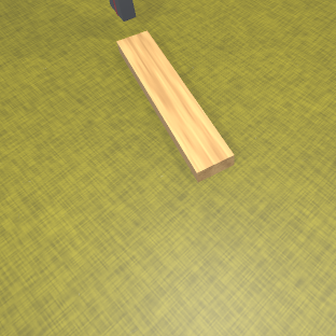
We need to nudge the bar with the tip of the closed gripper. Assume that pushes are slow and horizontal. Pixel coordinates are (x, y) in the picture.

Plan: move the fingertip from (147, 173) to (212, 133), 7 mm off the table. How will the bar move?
It slides, and turns counterclockwise by about 20° (seen from above).
